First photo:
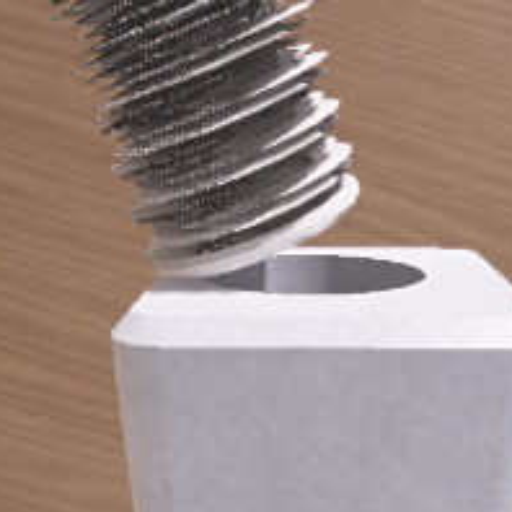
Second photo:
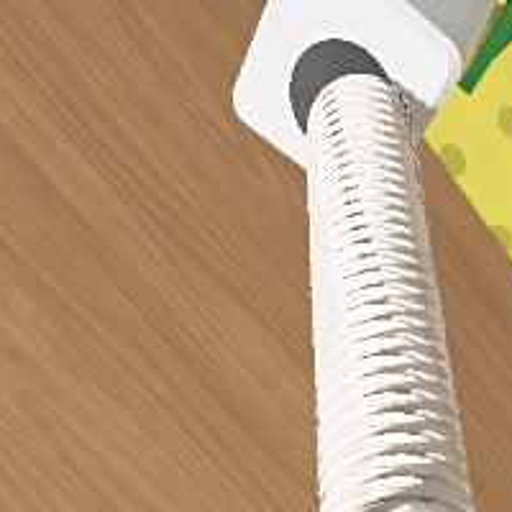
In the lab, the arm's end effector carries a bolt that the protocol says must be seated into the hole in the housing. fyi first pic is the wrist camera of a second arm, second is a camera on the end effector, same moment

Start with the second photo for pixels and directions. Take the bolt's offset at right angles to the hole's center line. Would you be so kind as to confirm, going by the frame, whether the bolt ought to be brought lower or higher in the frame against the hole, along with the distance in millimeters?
Higher, 2.5 mm
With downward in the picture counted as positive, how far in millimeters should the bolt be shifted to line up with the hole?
-2.5 mm
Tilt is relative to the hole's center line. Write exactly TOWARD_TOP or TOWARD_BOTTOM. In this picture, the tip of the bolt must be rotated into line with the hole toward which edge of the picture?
TOWARD_BOTTOM
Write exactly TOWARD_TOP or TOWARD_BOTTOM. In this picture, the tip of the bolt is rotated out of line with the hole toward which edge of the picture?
TOWARD_TOP
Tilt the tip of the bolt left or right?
Right
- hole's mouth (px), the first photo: (312, 272)
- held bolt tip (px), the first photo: (257, 233)
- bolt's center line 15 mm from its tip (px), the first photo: (187, 32)
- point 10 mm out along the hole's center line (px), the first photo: (312, 143)
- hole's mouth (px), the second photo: (342, 104)
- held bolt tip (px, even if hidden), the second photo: (359, 129)
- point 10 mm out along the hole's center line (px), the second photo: (325, 129)
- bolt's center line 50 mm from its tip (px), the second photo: (376, 309)
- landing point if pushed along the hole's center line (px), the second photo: (364, 121)
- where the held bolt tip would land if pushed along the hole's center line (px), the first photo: (258, 272)
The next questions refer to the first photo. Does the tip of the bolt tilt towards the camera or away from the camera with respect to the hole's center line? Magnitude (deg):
away, 7°
